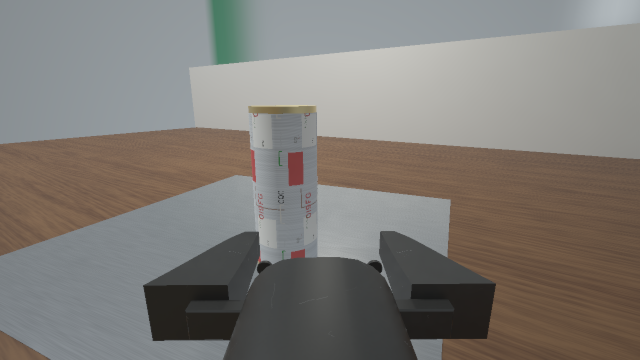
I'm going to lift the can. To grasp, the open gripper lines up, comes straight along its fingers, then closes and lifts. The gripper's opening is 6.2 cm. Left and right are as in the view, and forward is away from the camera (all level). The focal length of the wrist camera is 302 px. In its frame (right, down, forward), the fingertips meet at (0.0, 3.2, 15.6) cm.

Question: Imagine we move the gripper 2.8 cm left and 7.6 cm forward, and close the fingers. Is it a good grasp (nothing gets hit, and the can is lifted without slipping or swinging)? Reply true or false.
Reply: false

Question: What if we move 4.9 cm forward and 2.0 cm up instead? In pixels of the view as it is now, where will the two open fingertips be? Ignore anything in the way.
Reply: (272, 181) and (366, 180)

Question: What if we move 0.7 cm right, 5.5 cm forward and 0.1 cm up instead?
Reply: (285, 205) and (374, 204)

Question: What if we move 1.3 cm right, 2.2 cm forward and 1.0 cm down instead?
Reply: (289, 242) and (393, 241)
